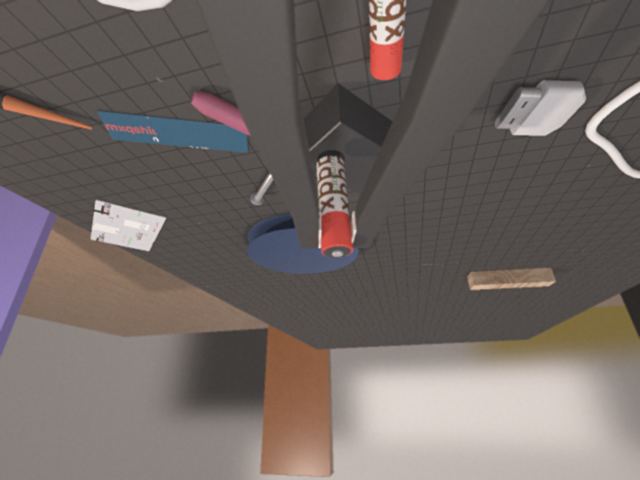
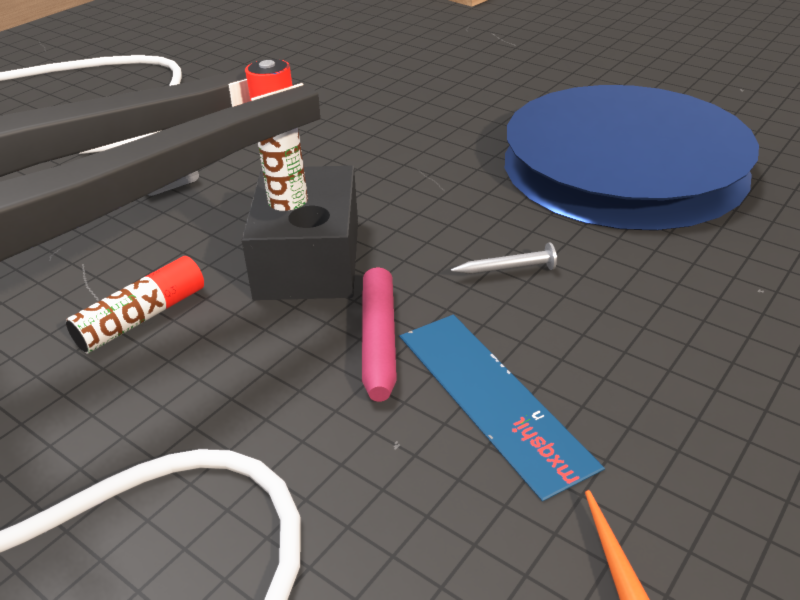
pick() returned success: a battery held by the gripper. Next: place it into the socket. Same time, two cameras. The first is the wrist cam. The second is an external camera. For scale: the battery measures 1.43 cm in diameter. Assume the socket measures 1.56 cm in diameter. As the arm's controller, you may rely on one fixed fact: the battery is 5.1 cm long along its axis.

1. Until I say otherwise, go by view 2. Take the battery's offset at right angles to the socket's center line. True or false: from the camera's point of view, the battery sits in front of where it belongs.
True
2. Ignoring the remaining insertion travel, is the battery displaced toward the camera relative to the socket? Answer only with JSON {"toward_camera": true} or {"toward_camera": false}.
{"toward_camera": true}
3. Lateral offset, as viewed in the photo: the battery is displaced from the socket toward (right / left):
Left
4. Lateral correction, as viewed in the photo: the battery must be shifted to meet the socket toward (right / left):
Right
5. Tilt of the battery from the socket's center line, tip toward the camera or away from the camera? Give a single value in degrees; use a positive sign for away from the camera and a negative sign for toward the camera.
-2
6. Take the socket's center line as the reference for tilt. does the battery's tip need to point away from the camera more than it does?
yes
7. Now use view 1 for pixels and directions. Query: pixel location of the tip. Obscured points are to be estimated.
[330, 164]
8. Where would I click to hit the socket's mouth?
[331, 159]
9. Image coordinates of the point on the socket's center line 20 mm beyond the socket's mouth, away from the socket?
[332, 188]
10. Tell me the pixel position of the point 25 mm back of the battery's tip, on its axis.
[333, 205]
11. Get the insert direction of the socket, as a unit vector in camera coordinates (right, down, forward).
[-0.01, -0.89, 0.45]
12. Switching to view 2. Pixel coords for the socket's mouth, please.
[309, 216]
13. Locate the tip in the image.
[288, 201]
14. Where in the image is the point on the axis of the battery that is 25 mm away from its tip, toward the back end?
[278, 137]
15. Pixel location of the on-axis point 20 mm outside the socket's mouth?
[303, 169]
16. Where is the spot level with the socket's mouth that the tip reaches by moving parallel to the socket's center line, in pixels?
[291, 225]
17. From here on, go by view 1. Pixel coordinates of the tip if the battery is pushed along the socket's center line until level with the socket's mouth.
[329, 148]
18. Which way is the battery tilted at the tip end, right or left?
Left
